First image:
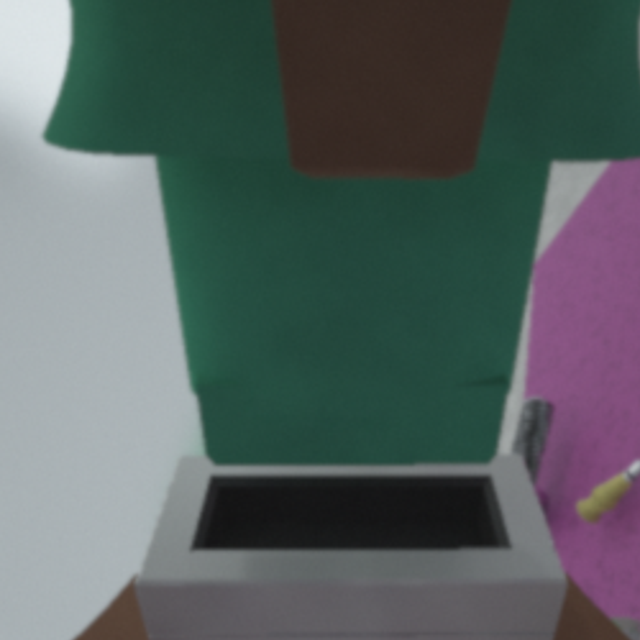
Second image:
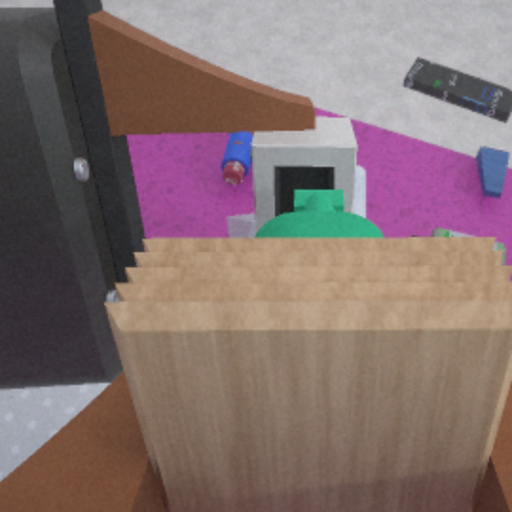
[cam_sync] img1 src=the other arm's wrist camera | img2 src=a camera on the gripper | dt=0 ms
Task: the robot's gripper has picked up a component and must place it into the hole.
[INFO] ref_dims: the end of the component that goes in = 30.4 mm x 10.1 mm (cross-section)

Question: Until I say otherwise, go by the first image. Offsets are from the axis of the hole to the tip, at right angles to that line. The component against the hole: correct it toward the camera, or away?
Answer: toward the camera
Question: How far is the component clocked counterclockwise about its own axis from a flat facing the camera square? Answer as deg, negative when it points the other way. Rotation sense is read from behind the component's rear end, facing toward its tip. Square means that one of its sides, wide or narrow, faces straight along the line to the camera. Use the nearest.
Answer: 1.9
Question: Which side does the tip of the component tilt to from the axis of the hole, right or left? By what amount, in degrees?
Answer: 0.9° left
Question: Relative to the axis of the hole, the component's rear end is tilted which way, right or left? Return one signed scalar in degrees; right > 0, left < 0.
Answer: 0.9
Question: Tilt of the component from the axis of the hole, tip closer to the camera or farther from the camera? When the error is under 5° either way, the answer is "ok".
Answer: ok
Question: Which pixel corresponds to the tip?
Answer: (351, 440)
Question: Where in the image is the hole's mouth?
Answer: (351, 510)
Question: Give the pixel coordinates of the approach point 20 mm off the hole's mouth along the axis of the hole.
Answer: (350, 345)
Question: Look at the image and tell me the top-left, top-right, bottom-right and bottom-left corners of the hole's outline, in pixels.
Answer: (217, 480), (484, 479), (501, 543), (200, 544)
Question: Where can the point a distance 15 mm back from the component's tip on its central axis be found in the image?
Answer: (353, 311)
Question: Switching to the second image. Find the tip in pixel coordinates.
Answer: (319, 248)
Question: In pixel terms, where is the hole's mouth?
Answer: (304, 234)
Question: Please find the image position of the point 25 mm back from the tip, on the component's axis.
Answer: (319, 313)
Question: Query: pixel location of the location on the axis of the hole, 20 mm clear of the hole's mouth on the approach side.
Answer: (304, 278)
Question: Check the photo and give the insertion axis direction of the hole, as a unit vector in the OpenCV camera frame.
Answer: [-0.03, -0.54, 0.84]
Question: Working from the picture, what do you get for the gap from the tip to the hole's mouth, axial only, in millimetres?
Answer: 7.1
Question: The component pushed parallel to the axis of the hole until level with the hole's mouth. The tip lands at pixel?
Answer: (318, 234)
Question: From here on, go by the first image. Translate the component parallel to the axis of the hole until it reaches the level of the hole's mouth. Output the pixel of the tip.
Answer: (351, 491)
